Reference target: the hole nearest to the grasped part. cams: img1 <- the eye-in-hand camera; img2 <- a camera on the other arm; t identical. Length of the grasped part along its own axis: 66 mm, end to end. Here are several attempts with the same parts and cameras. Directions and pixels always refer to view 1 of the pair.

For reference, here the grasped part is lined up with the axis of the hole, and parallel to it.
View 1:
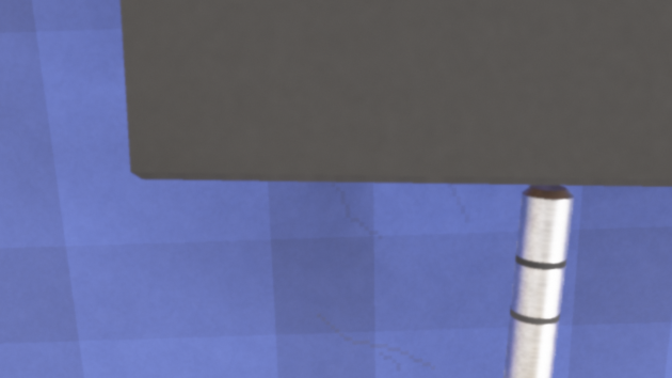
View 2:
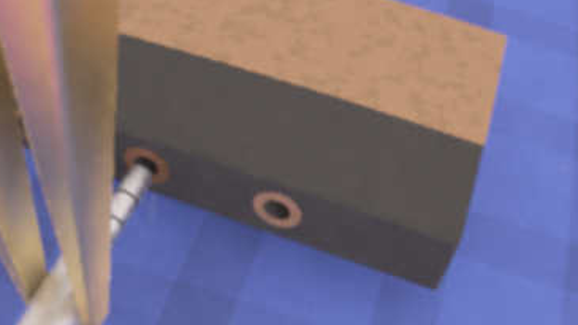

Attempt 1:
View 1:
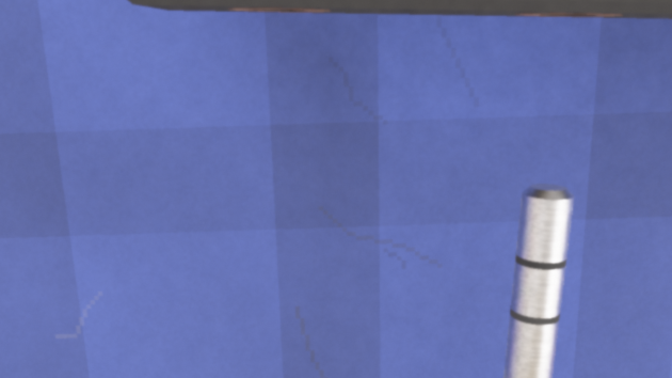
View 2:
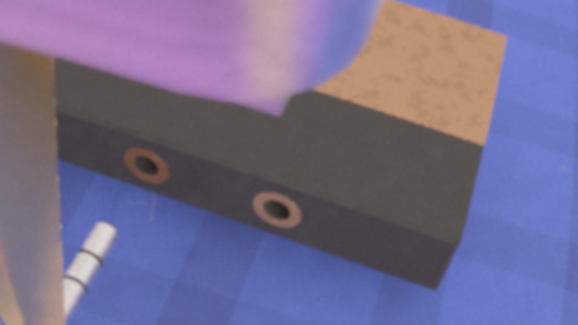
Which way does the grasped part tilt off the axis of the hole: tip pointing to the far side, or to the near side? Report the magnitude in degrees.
0°

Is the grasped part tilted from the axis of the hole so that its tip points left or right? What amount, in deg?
0°

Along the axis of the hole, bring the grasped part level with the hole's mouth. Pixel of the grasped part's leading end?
(567, 14)

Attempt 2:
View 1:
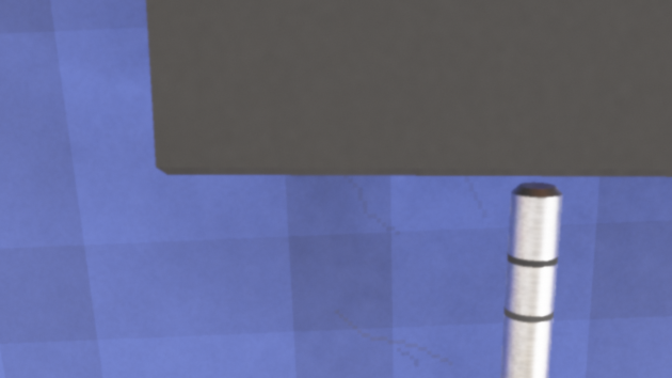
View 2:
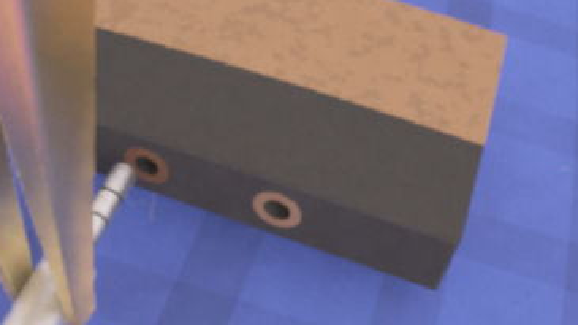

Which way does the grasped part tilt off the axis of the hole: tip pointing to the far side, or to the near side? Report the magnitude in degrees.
0°

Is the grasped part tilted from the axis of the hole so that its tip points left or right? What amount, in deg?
Left, 1°

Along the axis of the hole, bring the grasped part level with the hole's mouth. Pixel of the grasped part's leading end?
(539, 162)

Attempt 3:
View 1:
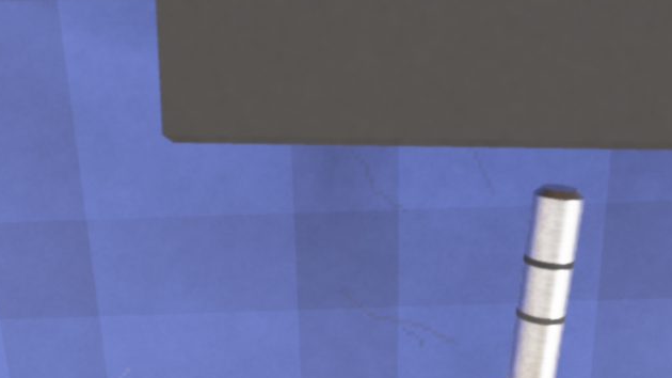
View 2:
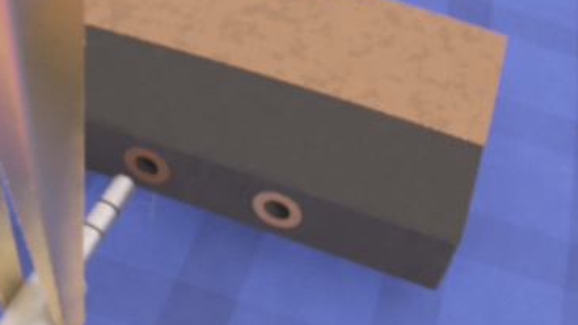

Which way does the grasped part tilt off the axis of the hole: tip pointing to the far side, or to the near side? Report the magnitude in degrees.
Far side, 1°

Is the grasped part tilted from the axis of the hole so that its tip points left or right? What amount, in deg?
Right, 2°

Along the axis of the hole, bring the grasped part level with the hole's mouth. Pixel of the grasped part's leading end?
(565, 136)

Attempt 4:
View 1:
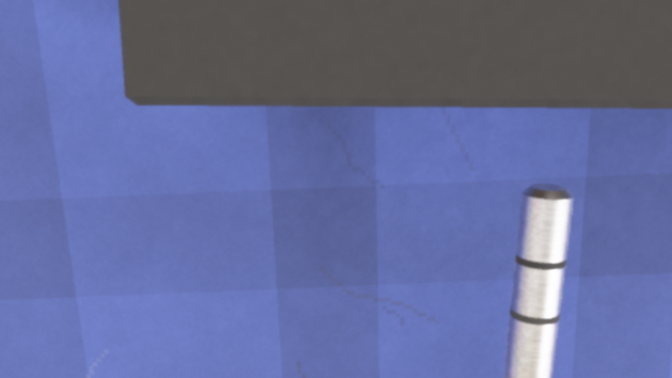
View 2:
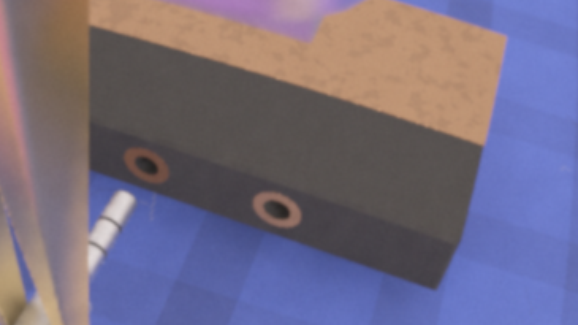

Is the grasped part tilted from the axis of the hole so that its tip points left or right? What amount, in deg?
0°

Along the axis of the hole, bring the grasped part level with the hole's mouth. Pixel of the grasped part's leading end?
(557, 100)
